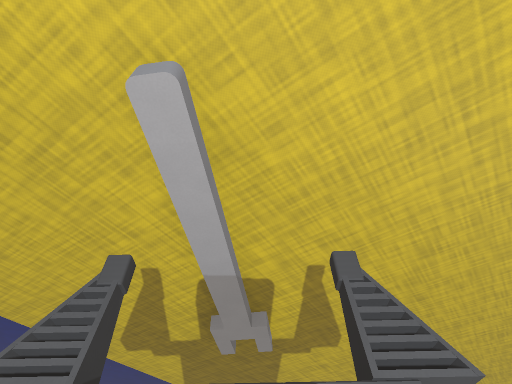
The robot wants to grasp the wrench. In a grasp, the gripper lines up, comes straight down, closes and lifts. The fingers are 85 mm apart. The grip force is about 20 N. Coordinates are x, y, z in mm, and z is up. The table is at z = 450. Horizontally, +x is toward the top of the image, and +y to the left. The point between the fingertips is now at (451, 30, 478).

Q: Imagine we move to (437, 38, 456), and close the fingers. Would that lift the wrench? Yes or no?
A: Yes
